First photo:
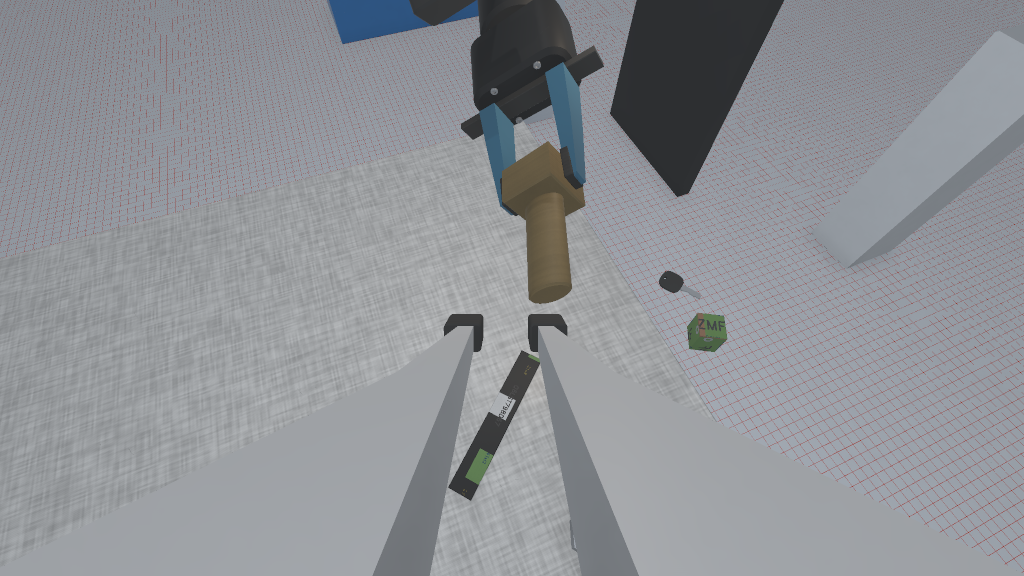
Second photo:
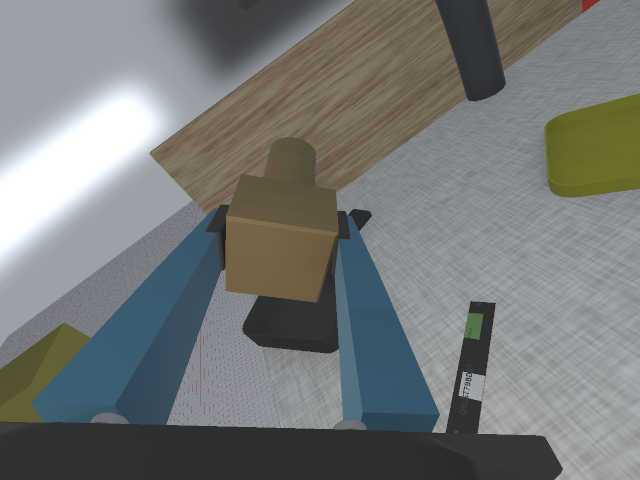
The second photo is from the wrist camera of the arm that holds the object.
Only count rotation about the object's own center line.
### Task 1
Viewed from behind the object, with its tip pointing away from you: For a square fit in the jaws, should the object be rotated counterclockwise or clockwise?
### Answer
counterclockwise
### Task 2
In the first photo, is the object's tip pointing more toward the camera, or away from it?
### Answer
toward
